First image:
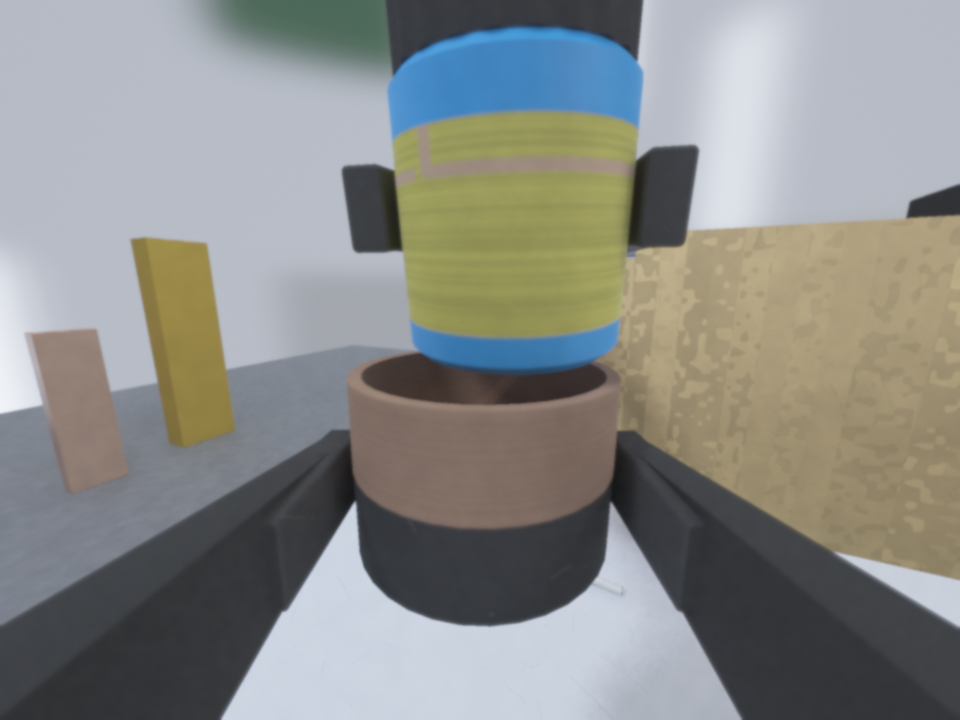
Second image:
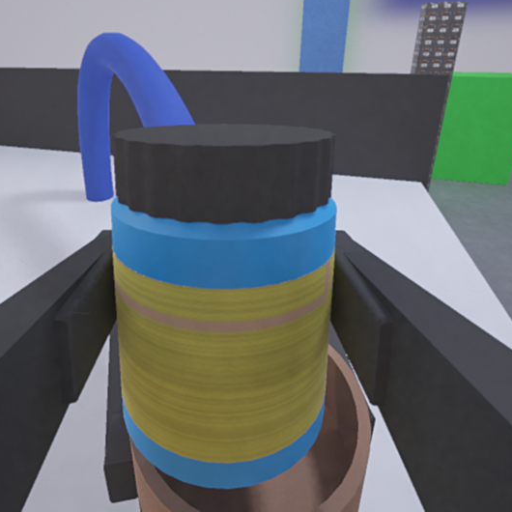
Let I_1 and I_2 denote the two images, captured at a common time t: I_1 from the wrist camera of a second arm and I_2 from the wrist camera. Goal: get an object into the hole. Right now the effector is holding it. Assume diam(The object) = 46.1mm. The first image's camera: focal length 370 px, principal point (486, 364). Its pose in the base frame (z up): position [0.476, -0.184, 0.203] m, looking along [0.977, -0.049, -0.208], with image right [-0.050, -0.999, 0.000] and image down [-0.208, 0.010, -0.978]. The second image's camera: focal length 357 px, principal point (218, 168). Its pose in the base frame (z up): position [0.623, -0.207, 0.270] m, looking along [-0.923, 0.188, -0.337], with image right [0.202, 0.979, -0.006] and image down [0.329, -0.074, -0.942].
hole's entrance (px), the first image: (484, 368)
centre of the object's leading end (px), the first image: (513, 341)
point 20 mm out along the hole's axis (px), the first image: (484, 278)
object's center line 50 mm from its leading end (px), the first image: (512, 85)
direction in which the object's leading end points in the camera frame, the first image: [0.03, 0.94, 0.35]
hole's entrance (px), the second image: (246, 392)
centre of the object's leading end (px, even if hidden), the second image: (223, 391)
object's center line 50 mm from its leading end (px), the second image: (223, 189)
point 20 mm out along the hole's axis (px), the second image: (247, 330)
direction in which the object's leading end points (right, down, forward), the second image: [0.00, 0.98, 0.20]
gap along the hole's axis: 5.7 mm
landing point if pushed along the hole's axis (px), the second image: (223, 409)
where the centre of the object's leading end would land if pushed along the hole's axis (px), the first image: (512, 365)

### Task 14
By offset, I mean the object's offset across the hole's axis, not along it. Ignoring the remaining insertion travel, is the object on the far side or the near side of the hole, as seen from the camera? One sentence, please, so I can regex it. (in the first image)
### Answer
It is on the far side.

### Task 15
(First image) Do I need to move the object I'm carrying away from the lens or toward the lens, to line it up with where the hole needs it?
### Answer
I need to move it toward the lens.

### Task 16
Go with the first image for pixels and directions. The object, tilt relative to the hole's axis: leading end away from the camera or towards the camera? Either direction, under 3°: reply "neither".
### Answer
away

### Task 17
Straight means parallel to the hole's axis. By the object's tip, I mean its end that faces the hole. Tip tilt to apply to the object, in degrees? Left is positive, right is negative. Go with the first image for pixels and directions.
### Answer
+2°

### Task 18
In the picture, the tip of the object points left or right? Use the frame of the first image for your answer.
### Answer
right
